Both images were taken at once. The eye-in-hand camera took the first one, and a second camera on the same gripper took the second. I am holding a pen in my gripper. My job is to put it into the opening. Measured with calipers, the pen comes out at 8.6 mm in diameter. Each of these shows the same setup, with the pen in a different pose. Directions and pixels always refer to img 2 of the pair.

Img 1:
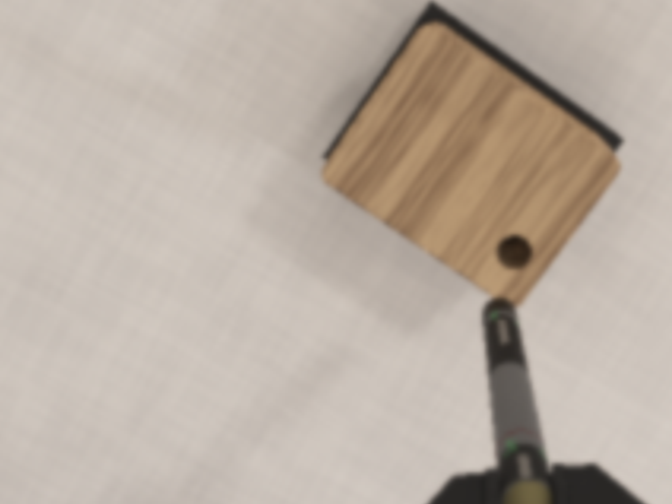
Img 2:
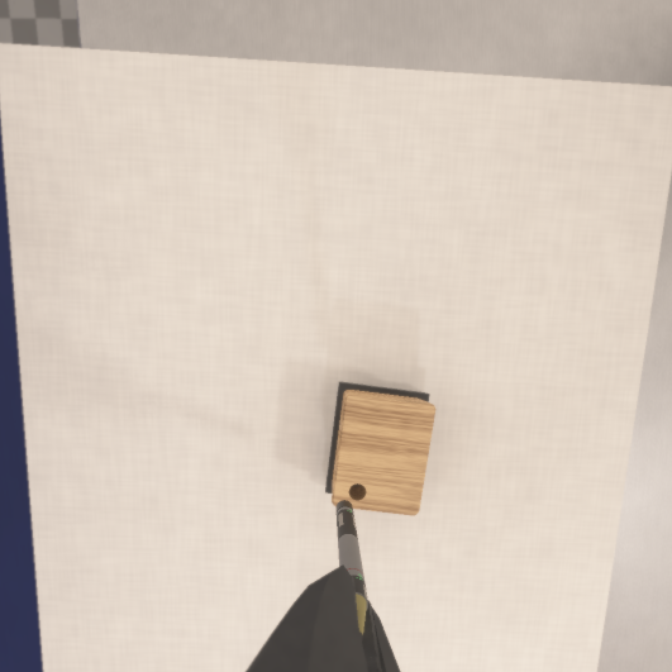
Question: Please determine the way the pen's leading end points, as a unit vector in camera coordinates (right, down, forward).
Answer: [-0.04, -0.20, 0.98]

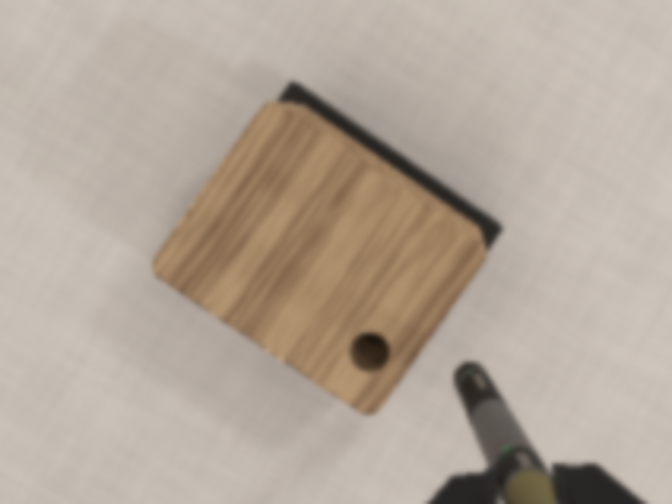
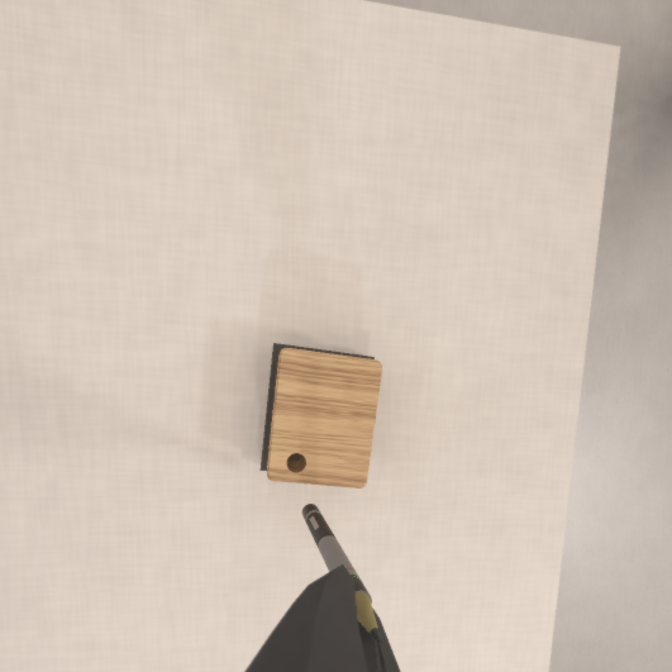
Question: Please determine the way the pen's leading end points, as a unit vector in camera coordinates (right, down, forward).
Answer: [-0.26, -0.18, 0.95]
